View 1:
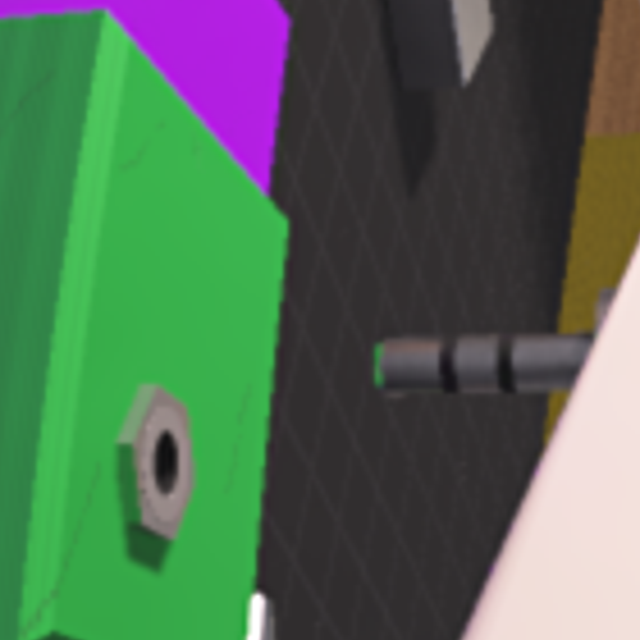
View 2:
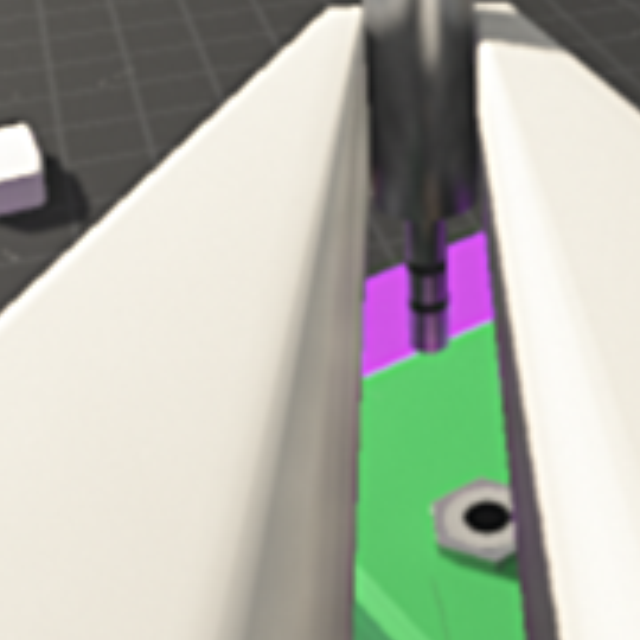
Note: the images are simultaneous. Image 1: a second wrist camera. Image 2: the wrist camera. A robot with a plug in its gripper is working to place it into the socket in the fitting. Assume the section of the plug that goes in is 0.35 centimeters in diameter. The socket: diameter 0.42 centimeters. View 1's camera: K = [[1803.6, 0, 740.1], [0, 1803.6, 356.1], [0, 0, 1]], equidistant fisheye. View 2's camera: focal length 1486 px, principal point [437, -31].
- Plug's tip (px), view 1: [379, 366]
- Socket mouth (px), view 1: [165, 463]
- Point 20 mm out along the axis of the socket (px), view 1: [469, 466]
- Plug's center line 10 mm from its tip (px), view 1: [539, 362]
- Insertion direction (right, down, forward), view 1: [-1.00, 0.01, 0.09]
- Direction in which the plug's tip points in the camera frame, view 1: [-1.00, 0.02, 0.05]
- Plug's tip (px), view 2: [429, 347]
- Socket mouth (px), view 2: [487, 517]
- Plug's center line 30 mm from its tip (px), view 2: [418, 10]
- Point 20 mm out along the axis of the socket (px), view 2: [480, 314]
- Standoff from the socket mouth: 14.1 mm
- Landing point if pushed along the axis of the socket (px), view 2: [436, 484]
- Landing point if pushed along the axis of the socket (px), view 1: [169, 367]
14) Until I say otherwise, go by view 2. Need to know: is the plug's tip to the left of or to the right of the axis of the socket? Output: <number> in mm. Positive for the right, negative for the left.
-4.3
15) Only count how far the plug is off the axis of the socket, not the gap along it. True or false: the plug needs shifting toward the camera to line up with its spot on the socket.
True
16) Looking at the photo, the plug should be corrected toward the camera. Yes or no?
Yes
